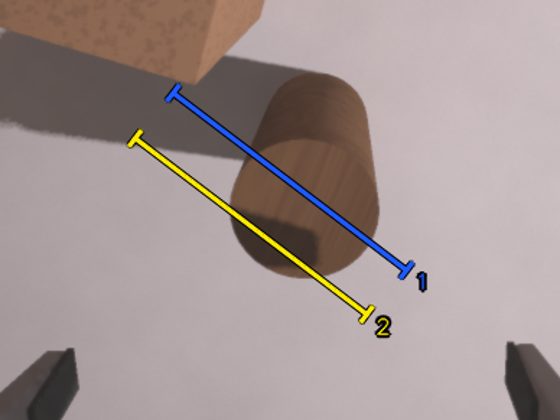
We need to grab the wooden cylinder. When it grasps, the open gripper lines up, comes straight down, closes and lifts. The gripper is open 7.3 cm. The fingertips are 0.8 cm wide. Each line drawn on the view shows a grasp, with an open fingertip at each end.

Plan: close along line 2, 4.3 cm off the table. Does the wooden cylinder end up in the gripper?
No
